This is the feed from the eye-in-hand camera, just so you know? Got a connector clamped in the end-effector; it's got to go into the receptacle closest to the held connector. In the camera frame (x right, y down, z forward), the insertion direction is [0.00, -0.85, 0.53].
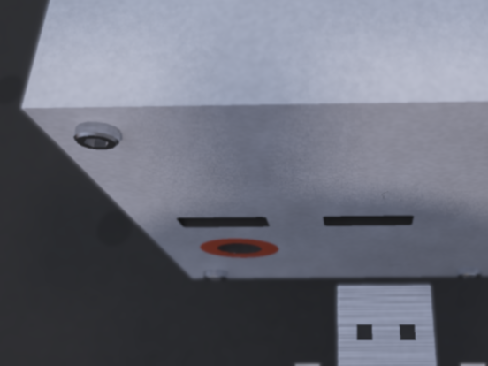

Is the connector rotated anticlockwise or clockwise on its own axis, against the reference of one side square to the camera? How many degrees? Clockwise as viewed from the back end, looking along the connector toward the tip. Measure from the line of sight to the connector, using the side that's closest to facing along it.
Clockwise, 4°

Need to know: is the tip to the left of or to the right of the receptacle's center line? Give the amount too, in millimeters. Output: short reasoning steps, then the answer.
Tip at (382, 287), receptacle at (368, 220)
Gap along the axis ≈ 9.5 mm
Pushed straight in, it lands at (380, 215)
Its miss has a component of 12.2 px to the right
Scale that way ≈ 7.18 px/mm
Offset = 12.2 / 7.18 = 1.7 mm
=> Right, 1.7 mm

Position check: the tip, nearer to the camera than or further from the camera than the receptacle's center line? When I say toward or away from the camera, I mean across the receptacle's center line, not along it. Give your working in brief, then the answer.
Tip at (382, 287), receptacle at (368, 220)
Gap along the axis ≈ 9.5 mm
Pushed straight in, it lands at (380, 215)
Its miss has a component of 5.6 px nearer to the camera
Scale that way ≈ 2.04 px/mm
Offset = 5.6 / 2.04 = 2.7 mm
=> Nearer
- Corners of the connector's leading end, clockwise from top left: (336, 284), (430, 283), (426, 291), (336, 291)
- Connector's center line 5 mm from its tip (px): (384, 329)
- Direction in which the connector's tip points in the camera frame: [-0.01, -0.84, 0.54]
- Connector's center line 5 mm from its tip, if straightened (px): (384, 329)
